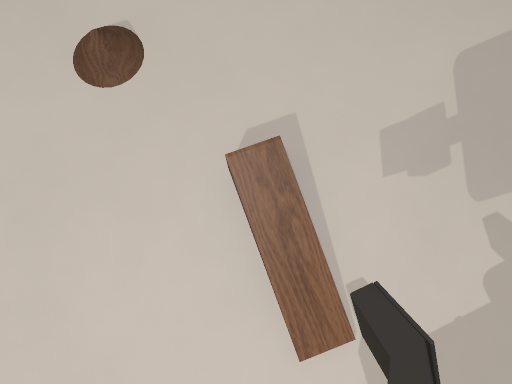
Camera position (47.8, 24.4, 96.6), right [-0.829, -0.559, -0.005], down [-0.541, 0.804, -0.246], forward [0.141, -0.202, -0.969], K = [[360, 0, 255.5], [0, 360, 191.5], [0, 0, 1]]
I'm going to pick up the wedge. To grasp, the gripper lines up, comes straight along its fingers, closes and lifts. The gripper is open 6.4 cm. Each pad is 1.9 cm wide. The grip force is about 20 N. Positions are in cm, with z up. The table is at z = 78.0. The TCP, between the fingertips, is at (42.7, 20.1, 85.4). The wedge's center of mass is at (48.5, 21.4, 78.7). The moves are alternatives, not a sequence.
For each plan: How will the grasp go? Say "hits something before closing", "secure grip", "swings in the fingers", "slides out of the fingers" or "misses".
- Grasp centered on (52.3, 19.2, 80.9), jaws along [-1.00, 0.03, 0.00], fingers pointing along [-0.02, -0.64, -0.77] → misses
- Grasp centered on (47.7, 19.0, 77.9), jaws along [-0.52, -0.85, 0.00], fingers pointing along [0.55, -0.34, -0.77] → hits something before closing
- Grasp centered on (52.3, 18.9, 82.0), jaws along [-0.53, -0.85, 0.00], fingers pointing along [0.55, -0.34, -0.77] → misses
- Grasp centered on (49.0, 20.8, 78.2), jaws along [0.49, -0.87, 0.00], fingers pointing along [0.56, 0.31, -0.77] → hits something before closing
